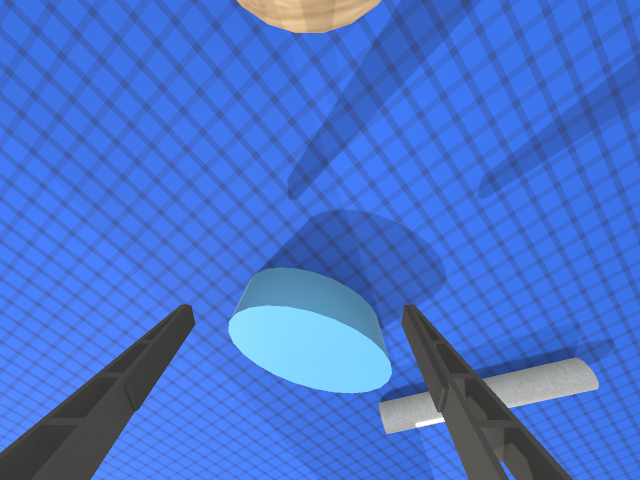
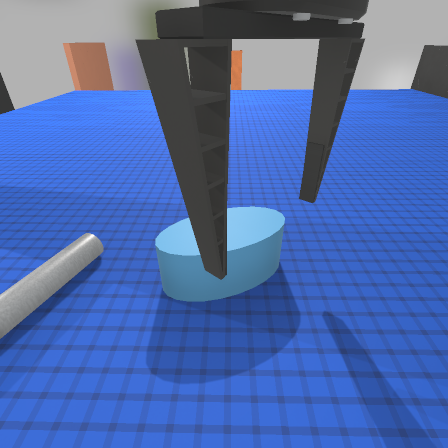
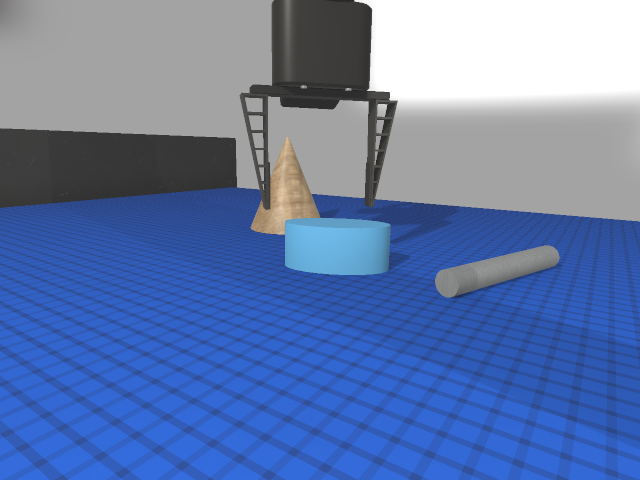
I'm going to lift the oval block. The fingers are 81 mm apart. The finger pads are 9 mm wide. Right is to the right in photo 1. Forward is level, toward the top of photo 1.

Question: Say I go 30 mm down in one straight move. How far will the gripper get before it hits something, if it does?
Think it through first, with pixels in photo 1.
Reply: Path of the gripper's tip: (297, 314) to (302, 276)
Height above the table: 42 mm to 12 mm
Nothing is in the way.
Answer: All the way
